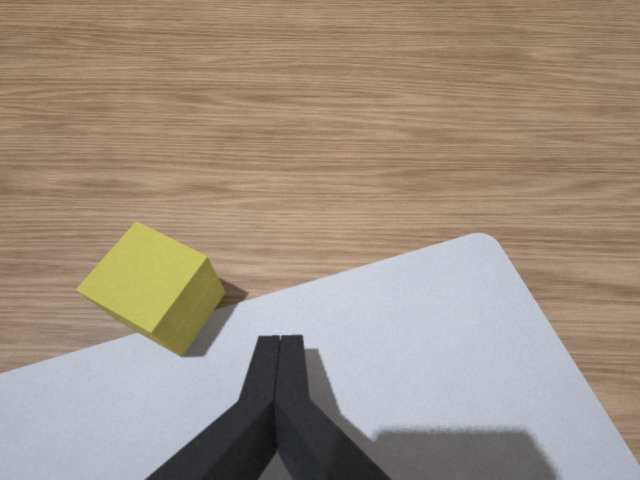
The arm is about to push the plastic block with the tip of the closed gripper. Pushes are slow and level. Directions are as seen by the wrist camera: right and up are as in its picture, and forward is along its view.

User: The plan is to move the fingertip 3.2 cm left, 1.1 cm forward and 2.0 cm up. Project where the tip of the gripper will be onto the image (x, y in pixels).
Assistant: [198, 295]

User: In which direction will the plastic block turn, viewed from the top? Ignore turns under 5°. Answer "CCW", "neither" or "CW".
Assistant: CCW
